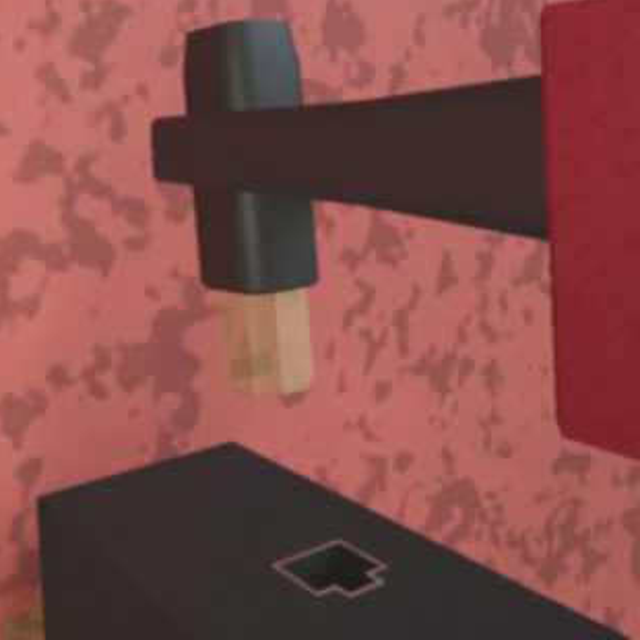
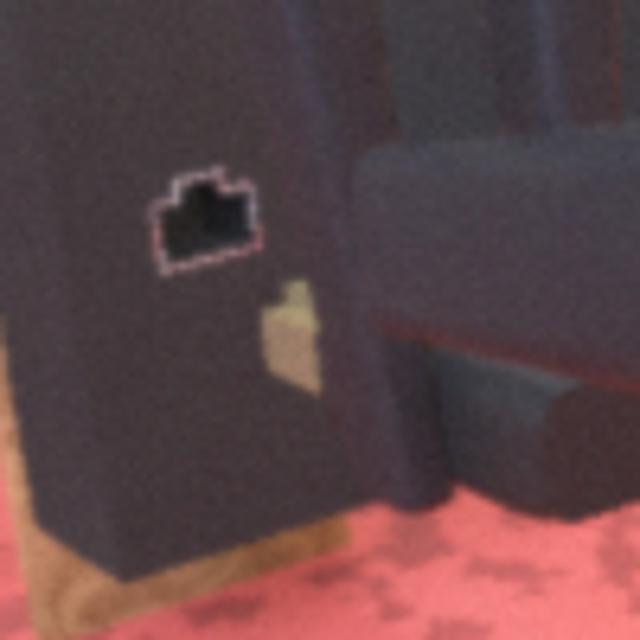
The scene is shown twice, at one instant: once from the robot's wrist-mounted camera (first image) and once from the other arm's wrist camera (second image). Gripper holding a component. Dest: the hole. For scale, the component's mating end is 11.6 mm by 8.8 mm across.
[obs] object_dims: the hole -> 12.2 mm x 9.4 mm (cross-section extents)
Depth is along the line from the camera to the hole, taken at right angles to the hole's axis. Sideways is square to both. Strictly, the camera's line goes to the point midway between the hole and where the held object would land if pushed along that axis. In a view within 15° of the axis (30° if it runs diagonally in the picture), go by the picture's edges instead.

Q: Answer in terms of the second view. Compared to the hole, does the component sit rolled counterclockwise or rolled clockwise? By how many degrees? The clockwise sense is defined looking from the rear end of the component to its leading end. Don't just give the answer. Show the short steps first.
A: Across its leading end, its midline runs from (306, 289) to (316, 366)
Matched to the hole, that would run from (306, 289) to (316, 366)
So it's rolled about 0°
So: 0 deg
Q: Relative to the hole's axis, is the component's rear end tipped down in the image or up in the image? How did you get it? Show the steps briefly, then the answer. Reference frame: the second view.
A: Leading end at (311, 328)
50 mm back along its center line: (576, 435)
If it were straight, that would be at (573, 404)
The difference has a component of 30.1 px down in the image
At about 11.53 px/mm, that's 30.1 / 11.53 = 2.6 mm
Its rear end leans asin(2.6 / 50) = 3° that way, so its leading end points up in the image
So: Down
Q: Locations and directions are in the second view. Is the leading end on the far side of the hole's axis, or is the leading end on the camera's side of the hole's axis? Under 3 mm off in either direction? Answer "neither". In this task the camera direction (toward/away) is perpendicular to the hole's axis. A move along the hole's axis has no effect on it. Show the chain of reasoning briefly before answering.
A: The second view: leading end at (311, 328), hole at (206, 226)
The first view: leading end at (268, 384), hole at (328, 566)
Let g be the gap along the axis, d the offset away from the second view's camera, and s the offset downward in the second view
s ≈ 8.2 mm
In the second view it looks 13.5 mm out along the axis: 0.42 g + 0.91 d - 0.04 s = 13.5
In the first view it looks 23.2 mm out along the axis: 0.87 g - 0.17 d + 0.46 s = 23.2
Solving: g = 23.2 mm, d = 4.5 mm
So: Far side
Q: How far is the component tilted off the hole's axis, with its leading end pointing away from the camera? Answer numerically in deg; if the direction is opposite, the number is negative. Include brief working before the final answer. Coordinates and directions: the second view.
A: If it were straight, the component would be seen about 28° from end-on
It's seen about 30° from end-on
Its rear end leans 30 - 28 = 2° away from the camera, so its leading end points towards the camera
So: -2
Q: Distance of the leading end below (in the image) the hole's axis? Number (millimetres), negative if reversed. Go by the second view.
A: 8.2
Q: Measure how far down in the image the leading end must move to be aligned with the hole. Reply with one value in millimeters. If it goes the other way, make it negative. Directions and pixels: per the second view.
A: -8.2
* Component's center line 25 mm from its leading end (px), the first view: (253, 219)
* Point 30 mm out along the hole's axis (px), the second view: (323, 251)
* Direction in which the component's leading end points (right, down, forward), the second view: [-0.46, -0.13, 0.88]
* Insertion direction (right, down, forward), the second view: [-0.46, -0.07, 0.89]
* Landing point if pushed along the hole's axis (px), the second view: (222, 302)
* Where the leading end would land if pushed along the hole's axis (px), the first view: (276, 536)
